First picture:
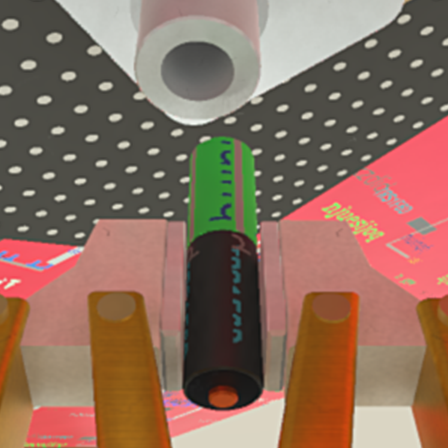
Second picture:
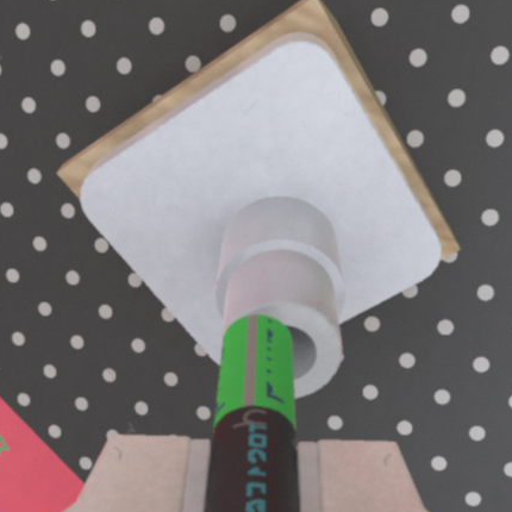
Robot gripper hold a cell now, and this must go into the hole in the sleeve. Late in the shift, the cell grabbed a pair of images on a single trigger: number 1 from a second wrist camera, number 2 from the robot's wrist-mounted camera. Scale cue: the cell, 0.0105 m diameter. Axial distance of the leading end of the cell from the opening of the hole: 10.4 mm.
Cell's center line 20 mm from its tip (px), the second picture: (254, 434)
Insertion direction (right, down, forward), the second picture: [-0.02, -0.55, 0.84]
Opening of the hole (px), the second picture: (281, 354)
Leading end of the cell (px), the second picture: (257, 341)

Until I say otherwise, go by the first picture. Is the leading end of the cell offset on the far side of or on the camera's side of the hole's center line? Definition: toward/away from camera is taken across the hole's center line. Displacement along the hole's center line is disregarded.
Far side

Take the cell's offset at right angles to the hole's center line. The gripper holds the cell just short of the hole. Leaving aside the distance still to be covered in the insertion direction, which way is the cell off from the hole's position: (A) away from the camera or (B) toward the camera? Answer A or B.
A
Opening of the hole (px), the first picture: (197, 72)
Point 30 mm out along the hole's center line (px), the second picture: (283, 487)
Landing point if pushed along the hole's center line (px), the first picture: (222, 119)
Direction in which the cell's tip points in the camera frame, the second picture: [-0.02, -0.55, 0.84]
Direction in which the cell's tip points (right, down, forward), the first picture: [-0.01, -0.71, 0.70]
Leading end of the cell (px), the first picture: (222, 159)
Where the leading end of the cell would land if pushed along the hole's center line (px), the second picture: (259, 304)
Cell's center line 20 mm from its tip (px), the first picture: (222, 250)
